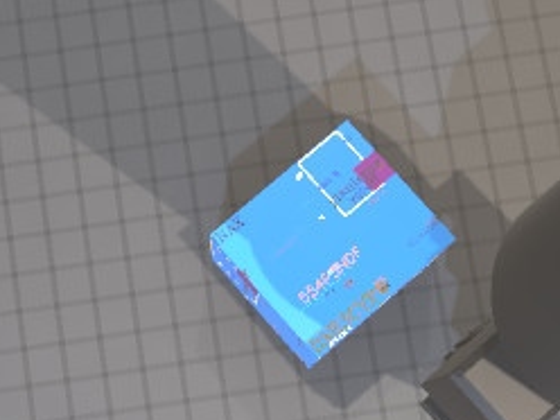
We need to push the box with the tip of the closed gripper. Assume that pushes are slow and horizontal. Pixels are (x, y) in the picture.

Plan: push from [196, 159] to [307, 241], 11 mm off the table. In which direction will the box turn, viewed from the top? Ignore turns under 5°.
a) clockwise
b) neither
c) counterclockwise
b
